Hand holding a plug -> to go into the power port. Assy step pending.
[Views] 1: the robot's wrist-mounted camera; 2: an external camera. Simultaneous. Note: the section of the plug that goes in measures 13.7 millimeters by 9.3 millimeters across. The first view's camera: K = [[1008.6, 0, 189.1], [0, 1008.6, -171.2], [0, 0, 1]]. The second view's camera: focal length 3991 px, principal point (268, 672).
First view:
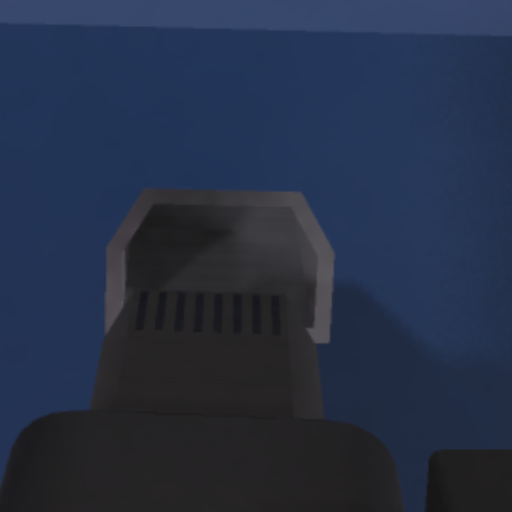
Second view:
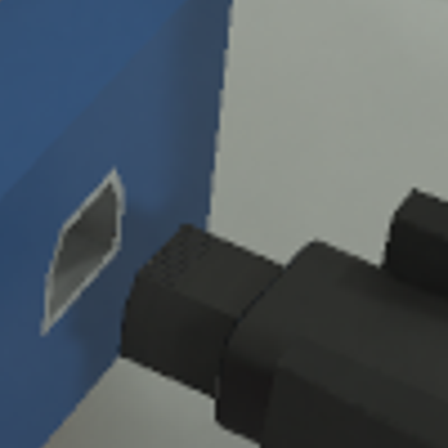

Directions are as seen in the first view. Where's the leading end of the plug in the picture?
(209, 352)
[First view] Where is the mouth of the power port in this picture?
(219, 266)
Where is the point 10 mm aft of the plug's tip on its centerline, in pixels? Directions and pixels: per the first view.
(203, 480)
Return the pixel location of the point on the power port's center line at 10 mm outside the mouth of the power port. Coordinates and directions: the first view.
(224, 362)
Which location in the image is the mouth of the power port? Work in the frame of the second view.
(84, 245)
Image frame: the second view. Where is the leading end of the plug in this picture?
(156, 282)
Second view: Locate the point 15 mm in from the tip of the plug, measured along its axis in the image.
(287, 341)
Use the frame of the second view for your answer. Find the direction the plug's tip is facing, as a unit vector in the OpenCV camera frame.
[-0.87, -0.41, 0.28]
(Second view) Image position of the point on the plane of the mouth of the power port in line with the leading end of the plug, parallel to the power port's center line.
(80, 253)
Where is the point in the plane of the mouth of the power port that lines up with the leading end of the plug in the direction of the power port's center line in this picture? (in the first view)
(207, 271)
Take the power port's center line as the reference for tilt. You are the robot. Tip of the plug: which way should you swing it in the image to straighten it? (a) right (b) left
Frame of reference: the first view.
b
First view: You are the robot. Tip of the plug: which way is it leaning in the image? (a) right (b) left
a
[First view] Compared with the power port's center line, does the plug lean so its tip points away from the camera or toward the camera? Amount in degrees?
toward, 0.8°
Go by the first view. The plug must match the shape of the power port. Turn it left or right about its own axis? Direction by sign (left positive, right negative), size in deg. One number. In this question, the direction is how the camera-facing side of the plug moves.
-1.6
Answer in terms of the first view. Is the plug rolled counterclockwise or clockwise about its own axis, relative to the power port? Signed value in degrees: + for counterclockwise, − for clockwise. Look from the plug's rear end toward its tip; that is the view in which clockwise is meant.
1.6
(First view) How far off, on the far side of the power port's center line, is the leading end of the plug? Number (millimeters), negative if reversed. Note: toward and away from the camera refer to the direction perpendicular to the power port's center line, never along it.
0.4
